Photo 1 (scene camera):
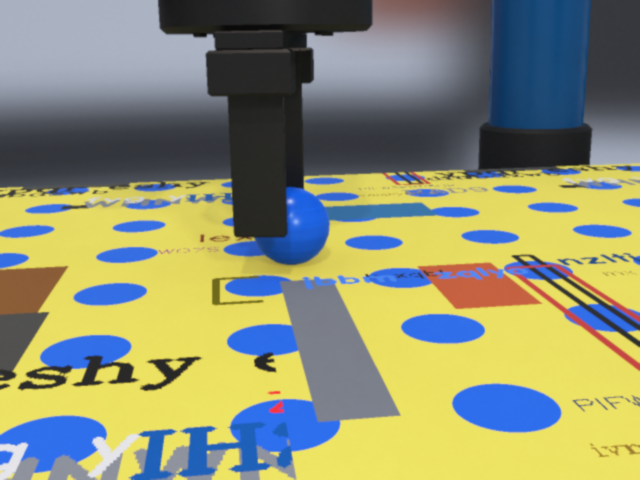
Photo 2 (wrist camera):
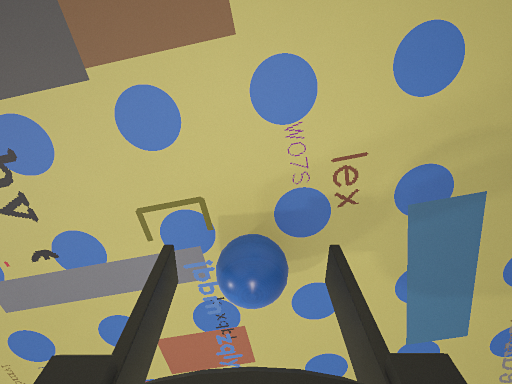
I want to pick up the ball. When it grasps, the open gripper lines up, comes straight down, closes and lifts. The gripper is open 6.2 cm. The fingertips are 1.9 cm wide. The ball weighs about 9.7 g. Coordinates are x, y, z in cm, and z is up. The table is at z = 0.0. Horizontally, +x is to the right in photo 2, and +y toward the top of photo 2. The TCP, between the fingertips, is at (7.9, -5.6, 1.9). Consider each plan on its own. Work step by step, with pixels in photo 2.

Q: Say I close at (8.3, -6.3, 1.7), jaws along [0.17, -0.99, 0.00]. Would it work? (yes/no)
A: Open fingertips: (247, 208) and (271, 322)
Their height above the table: 1.7 cm
Way in: clear.
The fingers overlap it by 1.5 cm from their tips.
Width at the pads: 3.0 cm
Once gripped, the pads press on it about 10° from head-on.
Weight: about 9.7 g
Center of mass: (252, 270), 0.4 cm horizontally from the middle of where it's gripped
The pads can hold that.
Answer: yes

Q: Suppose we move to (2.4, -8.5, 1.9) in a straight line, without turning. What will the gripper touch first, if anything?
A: Path of the gripper's tip: (251, 262) to (131, 315)
Height above the table: 1.9 cm to 1.9 cm
After 1.9 cm, a finger hits the ball at (286, 275).
Answer: The ball

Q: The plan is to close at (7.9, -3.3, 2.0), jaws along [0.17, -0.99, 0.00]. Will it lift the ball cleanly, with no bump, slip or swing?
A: Open fingertips: (234, 134) and (263, 277)
Their height above the table: 2.0 cm
Way in: a finger hits the ball at (252, 299).
Answer: No.

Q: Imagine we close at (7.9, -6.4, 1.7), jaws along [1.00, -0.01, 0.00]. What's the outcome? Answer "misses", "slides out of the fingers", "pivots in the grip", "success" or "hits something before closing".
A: Open fingertips: (180, 272) and (322, 272)
Their height above the table: 1.7 cm
Way in: clear.
The fingers overlap it by 1.5 cm from their tips.
Width at the pads: 3.0 cm
Once gripped, the pads press on it about 10° from head-on.
Weight: about 9.7 g
Center of mass: (252, 270), 0.0 cm horizontally from the middle of where it's gripped
The pads can hold that.
Answer: success

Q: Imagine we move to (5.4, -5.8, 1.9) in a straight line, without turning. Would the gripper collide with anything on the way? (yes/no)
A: Path of the gripper's tip: (251, 262) to (191, 265)
Height above the table: 1.9 cm to 1.9 cm
After 1.6 cm, a finger hits the ball at (287, 275).
Answer: yes
